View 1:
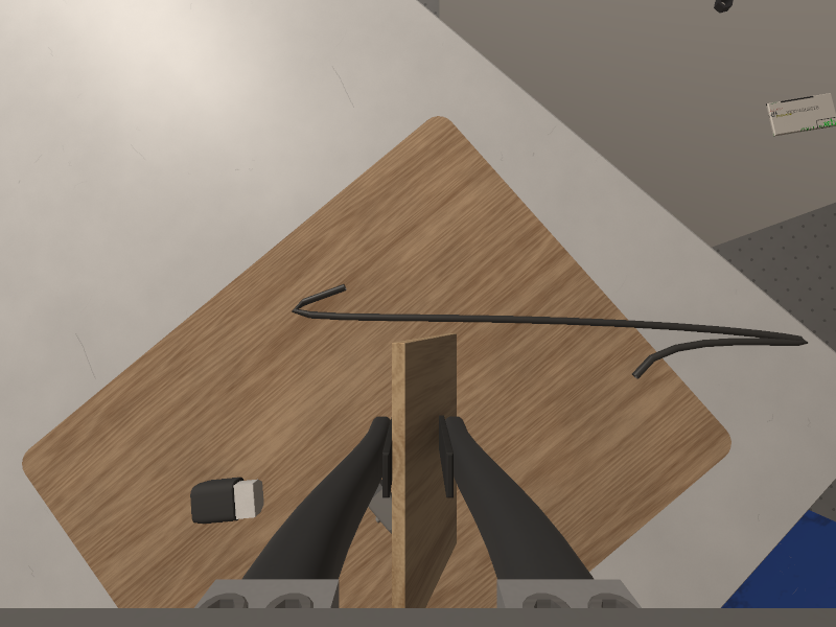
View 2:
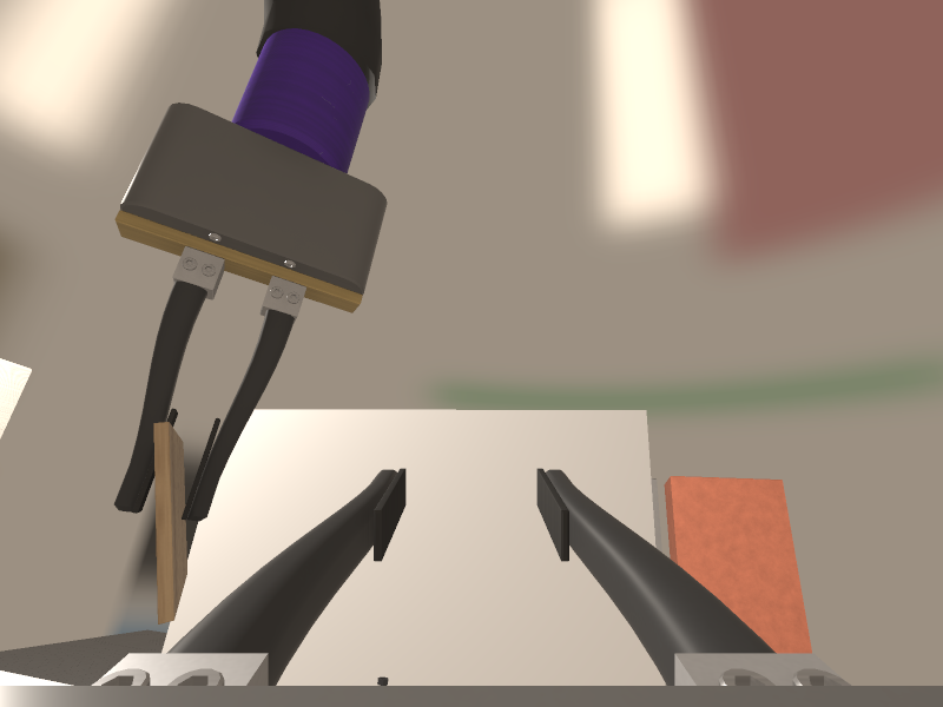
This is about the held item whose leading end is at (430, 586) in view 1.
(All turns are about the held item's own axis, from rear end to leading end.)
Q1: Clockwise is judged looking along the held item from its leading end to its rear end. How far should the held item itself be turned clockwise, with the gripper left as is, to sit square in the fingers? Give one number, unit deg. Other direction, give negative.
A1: 19
